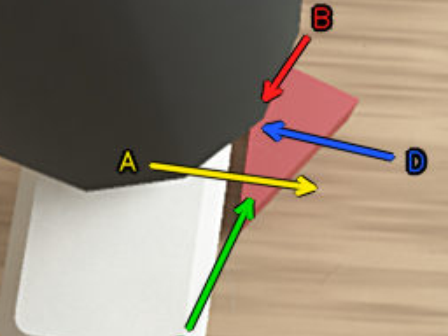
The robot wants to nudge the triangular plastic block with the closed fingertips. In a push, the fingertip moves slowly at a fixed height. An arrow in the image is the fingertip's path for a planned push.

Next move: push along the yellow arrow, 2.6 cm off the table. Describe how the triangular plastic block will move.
It slides, and turns counterclockwise by about 60° (seen from above).
